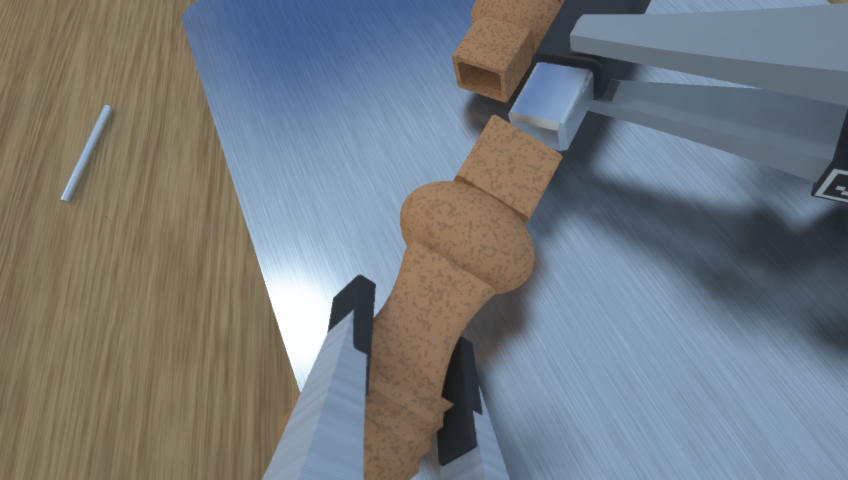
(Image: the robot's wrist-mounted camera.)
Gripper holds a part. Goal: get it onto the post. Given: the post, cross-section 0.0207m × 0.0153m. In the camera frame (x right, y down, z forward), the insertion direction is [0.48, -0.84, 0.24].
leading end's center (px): (518, 147)
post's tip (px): (535, 135)
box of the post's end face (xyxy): [511, 120, 560, 151]
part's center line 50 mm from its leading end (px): (447, 272)
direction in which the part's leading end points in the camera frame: [0.49, -0.83, 0.26]
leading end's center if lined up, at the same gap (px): (526, 153)
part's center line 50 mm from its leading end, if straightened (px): (449, 273)
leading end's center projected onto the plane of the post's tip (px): (527, 130)
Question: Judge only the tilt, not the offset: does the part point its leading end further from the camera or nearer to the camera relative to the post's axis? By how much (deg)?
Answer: further, 1.2°
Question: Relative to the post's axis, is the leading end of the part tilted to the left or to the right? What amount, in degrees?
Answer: right, 0.9°
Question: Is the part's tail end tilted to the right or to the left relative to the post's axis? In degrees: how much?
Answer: left, 0.9°
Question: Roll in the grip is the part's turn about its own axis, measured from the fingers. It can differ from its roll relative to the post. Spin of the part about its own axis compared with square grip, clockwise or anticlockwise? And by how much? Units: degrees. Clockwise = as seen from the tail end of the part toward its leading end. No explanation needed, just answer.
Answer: anticlockwise, 24.8°
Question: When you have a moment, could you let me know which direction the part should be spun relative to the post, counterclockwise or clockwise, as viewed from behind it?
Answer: Counterclockwise
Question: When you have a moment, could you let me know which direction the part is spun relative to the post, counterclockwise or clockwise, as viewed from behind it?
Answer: Clockwise
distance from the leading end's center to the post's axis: 3.5 mm
